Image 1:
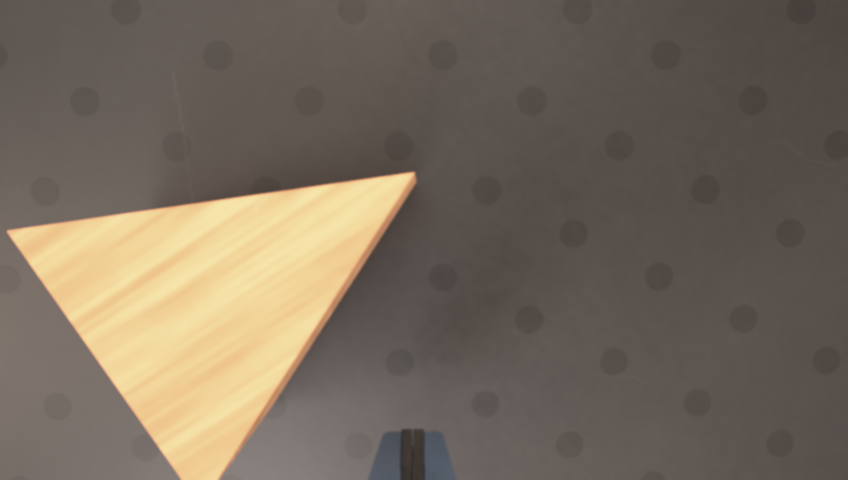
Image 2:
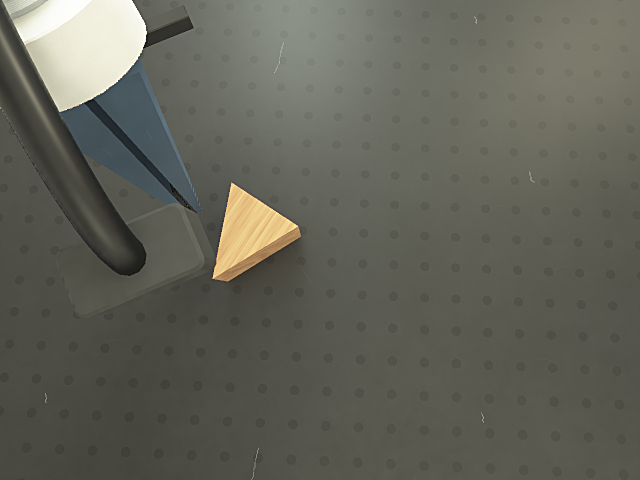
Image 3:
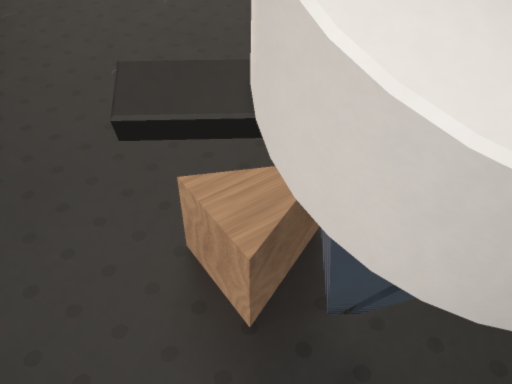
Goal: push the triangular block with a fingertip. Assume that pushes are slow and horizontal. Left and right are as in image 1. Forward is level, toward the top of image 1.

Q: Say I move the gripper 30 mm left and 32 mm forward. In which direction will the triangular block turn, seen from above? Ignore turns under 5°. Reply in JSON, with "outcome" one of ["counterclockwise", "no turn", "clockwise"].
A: {"outcome": "no turn"}

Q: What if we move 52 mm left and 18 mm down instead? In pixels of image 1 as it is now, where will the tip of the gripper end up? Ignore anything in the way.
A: [199, 414]
